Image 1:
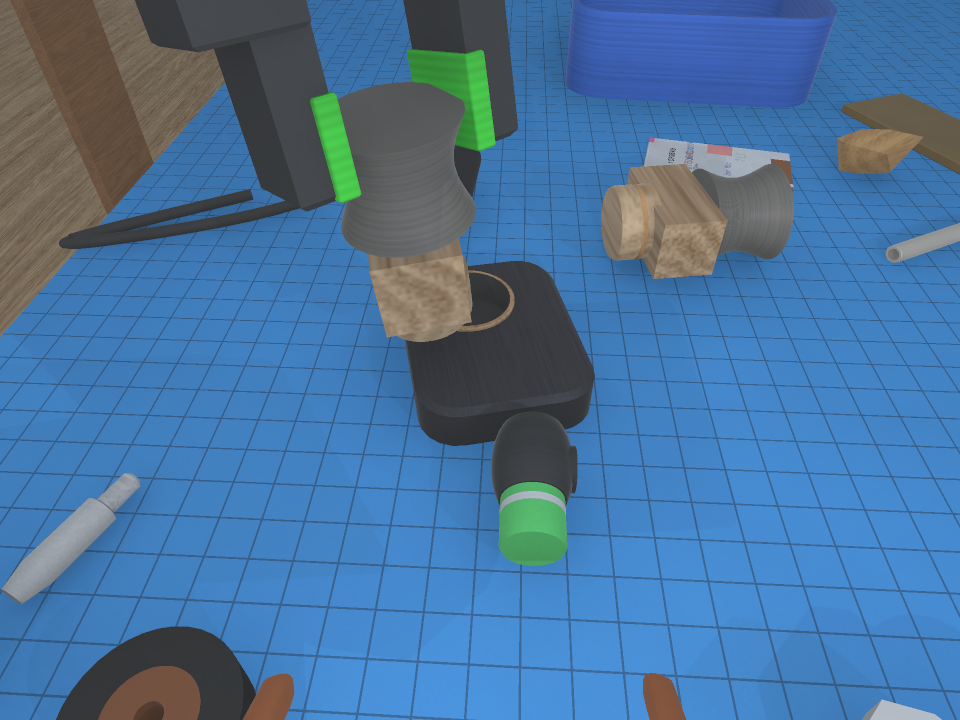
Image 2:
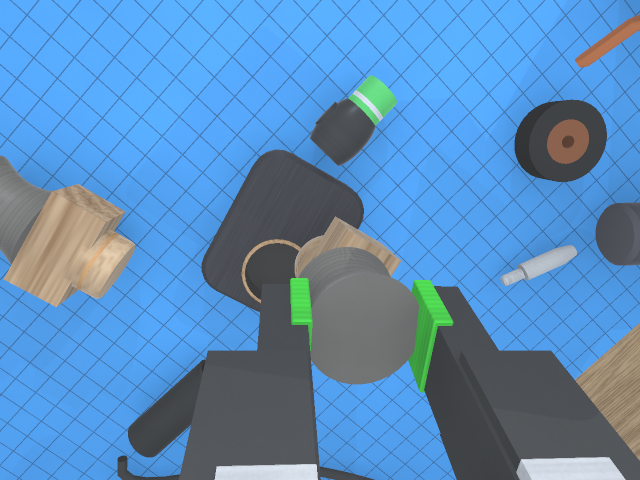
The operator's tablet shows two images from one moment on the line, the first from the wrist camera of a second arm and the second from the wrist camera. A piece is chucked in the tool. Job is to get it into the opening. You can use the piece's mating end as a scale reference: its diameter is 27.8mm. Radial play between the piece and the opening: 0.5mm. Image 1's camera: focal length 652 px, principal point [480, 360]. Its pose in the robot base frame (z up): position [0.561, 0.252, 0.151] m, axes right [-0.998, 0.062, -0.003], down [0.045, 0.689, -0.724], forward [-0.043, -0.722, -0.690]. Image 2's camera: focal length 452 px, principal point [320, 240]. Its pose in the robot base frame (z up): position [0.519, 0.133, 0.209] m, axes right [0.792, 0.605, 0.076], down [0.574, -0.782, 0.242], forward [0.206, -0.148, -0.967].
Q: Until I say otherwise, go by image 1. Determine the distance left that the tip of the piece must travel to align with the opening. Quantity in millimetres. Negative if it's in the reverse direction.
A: -12.8
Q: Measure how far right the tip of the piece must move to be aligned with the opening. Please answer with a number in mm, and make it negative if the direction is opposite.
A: 12.8
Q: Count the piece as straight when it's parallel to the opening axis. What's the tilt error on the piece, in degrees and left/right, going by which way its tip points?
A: 5° right
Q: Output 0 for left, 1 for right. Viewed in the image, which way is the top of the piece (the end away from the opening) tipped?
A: 0
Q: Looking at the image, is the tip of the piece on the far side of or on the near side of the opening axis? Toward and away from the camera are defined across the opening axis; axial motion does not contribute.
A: near side
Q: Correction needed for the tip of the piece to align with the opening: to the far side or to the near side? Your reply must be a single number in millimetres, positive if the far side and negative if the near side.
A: 18.0
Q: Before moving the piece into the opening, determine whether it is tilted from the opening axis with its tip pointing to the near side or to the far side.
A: far side
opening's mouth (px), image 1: [467, 297]
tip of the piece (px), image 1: [427, 311]
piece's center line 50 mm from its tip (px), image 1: [397, 160]
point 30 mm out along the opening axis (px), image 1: [465, 219]
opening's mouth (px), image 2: [277, 274]
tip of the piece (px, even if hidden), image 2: [326, 265]
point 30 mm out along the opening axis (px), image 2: [276, 298]
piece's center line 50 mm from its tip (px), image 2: [354, 314]
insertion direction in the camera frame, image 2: [-0.08, -0.24, 0.97]
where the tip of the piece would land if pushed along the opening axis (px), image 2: [324, 259]
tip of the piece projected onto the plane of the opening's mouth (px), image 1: [429, 335]
